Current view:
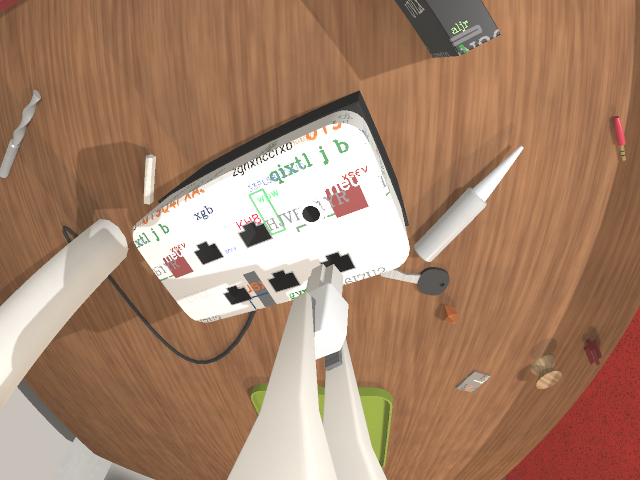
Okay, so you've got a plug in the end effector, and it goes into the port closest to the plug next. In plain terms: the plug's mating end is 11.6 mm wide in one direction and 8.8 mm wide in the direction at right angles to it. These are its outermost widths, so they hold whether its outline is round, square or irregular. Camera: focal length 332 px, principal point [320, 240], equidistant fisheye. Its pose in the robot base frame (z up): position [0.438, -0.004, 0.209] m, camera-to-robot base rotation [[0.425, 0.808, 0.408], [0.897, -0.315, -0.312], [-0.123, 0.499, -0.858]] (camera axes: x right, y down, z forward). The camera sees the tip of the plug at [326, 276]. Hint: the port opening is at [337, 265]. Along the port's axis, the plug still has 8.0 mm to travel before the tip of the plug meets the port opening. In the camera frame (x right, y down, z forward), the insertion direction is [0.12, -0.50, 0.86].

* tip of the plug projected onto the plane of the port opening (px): [328, 264]
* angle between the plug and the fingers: 7°
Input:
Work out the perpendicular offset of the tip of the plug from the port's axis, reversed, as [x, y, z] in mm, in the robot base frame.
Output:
[1.7, 3.4, 0.0]
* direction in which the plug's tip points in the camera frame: [0.10, -0.50, 0.86]
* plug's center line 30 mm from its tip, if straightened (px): [315, 333]
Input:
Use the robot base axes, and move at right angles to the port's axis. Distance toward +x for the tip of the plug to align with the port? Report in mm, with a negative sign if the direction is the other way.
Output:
1.7
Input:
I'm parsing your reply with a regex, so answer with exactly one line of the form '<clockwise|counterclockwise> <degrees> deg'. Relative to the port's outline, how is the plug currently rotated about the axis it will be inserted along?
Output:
counterclockwise 10 deg
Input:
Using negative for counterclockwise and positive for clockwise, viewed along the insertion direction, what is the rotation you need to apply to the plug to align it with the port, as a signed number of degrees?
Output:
+10°
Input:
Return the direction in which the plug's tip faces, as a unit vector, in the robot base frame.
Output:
[-0.01, -0.02, -1.00]
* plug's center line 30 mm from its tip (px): [317, 333]
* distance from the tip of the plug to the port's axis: 3.8 mm
